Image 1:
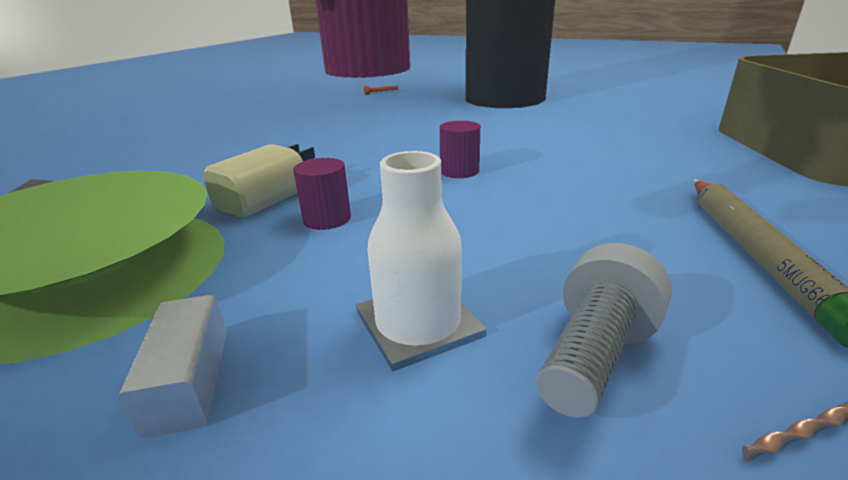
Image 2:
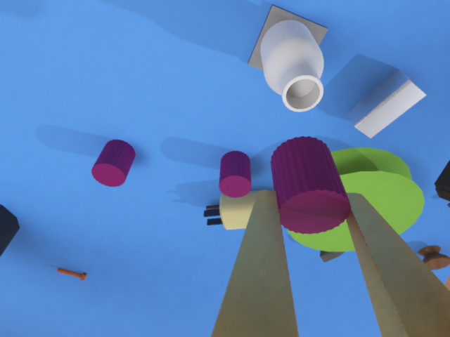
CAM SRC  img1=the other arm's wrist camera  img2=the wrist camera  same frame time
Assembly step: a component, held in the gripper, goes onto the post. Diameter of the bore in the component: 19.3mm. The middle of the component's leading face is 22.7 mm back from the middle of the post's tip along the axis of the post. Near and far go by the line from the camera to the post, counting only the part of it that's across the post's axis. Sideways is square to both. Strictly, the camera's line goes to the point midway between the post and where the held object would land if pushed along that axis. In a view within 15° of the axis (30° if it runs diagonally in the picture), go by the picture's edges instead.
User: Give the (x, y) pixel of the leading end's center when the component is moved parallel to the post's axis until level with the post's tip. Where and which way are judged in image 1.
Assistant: (374, 146)
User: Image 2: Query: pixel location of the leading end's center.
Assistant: (299, 159)
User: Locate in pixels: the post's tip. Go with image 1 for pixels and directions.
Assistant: (410, 160)
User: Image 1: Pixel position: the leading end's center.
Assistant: (368, 69)
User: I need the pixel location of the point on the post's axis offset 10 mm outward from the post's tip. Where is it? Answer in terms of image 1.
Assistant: (408, 125)
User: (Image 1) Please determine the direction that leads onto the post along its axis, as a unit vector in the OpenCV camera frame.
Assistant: [0.03, 0.86, 0.51]
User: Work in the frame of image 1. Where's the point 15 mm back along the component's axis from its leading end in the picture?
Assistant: (362, 10)
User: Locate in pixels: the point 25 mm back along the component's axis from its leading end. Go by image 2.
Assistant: (311, 206)
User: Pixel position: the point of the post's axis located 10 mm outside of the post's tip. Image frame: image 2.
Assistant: (307, 106)
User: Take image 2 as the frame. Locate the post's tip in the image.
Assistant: (302, 94)
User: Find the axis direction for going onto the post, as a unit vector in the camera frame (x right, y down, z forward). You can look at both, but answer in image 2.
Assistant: [0.03, -0.68, 0.73]
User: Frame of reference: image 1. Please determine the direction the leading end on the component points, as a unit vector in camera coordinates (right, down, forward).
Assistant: [0.03, 0.86, 0.51]
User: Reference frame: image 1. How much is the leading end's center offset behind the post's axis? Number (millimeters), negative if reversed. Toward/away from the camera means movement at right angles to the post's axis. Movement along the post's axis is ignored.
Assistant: 14
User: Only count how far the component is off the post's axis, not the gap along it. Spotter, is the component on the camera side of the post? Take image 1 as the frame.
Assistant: No
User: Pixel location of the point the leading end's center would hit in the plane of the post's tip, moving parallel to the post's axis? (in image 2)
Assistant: (292, 128)
